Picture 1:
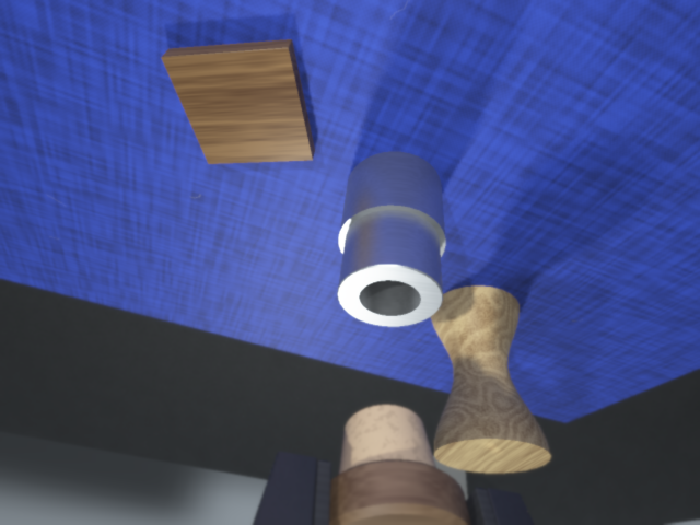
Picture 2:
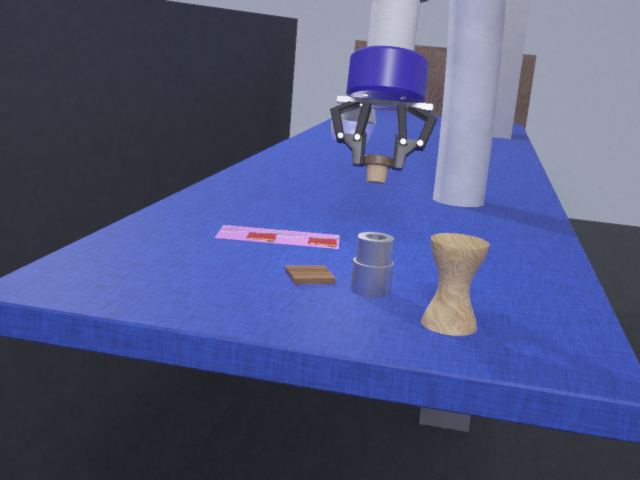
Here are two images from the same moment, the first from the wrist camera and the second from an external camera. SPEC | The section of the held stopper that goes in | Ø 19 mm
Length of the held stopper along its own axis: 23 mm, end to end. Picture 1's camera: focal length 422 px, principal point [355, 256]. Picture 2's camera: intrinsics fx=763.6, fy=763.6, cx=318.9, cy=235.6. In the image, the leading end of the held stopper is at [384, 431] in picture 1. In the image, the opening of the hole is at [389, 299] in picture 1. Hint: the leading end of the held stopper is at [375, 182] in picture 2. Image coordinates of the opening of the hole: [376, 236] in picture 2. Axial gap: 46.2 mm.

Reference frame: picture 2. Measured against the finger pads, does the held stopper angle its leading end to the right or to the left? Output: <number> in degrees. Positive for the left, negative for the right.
0
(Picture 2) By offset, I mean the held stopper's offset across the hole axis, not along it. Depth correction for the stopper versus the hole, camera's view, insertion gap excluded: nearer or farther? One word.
nearer
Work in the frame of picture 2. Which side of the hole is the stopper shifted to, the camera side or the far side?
The far side, 17 mm.
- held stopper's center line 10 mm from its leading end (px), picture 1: [388, 477]
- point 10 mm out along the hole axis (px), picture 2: [377, 226]
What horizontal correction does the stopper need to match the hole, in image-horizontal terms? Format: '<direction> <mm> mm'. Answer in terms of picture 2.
right 5 mm
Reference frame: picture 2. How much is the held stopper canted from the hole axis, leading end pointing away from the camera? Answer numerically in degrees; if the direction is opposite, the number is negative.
-19
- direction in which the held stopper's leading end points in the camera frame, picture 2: [-0.12, 0.99, -0.07]
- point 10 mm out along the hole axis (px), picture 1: [388, 326]
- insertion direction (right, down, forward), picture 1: [0.08, -0.75, 0.65]
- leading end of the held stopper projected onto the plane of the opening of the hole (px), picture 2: [370, 231]
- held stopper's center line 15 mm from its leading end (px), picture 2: [377, 166]
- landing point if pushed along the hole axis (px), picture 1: [390, 263]
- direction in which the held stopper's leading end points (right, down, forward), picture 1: [-0.01, -0.51, 0.86]
